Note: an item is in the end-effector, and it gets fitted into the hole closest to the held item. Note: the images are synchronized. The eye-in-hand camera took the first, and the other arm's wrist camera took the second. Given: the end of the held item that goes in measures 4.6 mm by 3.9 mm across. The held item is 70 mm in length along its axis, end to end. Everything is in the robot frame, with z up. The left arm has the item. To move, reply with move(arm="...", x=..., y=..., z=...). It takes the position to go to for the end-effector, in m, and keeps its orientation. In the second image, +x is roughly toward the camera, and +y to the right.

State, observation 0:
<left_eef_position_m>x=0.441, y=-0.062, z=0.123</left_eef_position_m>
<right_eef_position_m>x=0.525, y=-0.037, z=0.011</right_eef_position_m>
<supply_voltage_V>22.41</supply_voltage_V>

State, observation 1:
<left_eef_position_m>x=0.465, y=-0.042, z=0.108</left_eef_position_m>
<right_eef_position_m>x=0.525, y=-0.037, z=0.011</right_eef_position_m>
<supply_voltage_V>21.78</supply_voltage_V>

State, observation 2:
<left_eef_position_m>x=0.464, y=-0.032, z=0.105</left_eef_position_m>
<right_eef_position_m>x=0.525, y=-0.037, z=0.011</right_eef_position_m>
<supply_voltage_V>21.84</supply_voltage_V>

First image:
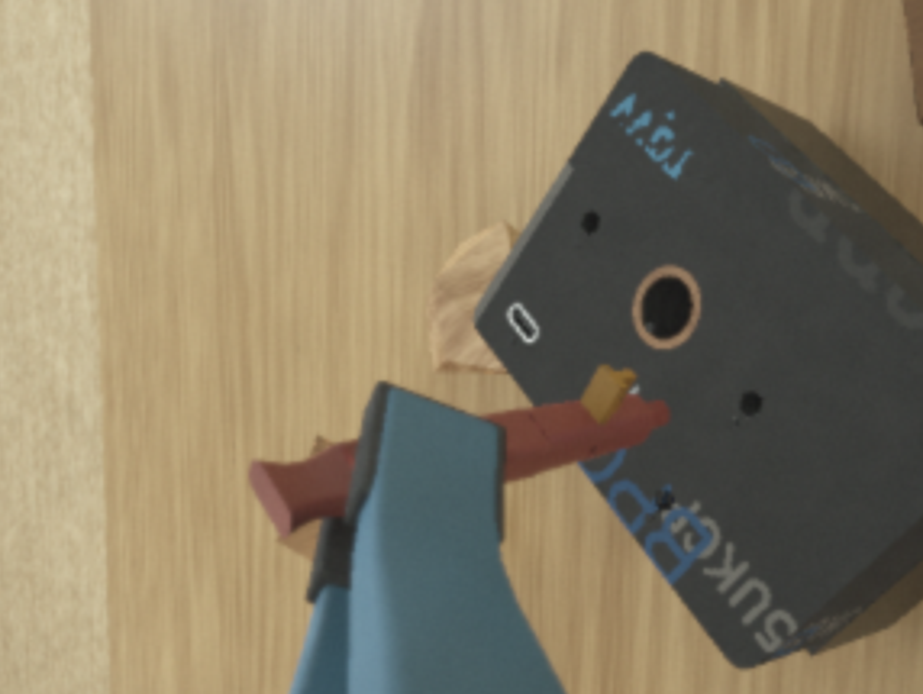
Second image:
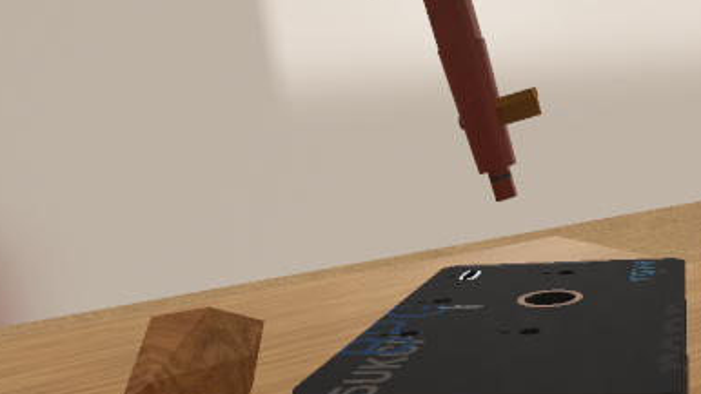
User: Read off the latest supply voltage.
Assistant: 21.84 V
